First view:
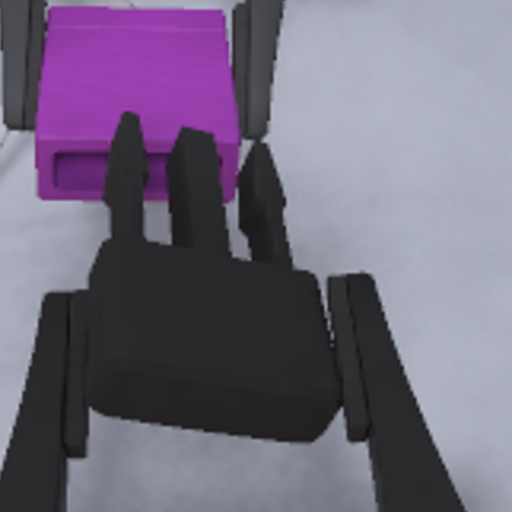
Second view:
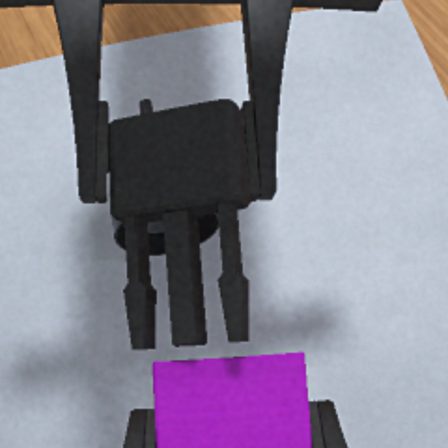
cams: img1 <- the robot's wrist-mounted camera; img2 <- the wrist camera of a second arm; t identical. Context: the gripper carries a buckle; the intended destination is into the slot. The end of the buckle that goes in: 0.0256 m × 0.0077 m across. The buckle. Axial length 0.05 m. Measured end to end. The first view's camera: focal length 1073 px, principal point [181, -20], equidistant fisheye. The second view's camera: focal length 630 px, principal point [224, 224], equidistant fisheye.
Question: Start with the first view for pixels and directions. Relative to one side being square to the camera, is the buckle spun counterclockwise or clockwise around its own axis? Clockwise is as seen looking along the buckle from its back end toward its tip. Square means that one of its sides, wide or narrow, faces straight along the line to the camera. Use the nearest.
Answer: Clockwise
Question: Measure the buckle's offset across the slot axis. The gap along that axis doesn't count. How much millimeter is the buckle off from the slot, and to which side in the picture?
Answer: 8.2 mm to the right
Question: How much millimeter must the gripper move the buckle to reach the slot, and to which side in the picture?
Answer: 8.2 mm to the left
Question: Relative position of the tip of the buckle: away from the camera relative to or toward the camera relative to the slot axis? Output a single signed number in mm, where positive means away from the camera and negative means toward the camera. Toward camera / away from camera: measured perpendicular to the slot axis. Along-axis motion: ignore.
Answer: -7.4
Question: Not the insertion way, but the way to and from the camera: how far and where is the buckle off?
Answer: 7.4 mm too close to the camera
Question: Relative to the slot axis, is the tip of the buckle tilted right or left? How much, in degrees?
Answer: Left, 1 deg
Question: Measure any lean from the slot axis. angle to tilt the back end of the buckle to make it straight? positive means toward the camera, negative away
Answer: -4°
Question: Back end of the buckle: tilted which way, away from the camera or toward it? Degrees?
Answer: Toward the camera, 4°
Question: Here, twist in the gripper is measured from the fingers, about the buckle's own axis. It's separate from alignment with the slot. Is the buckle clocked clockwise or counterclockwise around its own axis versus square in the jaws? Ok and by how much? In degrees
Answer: Clockwise, 22 deg
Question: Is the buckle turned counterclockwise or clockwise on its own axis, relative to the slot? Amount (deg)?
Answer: Clockwise, 16 deg
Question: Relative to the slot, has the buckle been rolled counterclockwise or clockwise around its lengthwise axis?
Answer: Clockwise
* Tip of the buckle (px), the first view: [189, 147]
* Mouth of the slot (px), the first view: [137, 172]
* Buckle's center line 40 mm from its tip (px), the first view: [211, 346]
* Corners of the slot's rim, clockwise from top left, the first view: [52, 150], [223, 153], [219, 192], [53, 190]
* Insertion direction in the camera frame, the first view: [-0.04, -0.55, 0.84]
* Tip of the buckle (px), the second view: [190, 345]
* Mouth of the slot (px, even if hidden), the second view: [228, 359]
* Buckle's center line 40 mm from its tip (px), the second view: [177, 158]
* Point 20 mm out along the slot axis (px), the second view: [222, 269]
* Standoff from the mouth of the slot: 2.7 mm
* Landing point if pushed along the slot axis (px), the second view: [191, 359]
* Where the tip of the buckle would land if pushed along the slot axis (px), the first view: [188, 135]
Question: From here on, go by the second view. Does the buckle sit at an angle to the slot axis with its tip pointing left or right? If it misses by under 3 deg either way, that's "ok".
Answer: ok
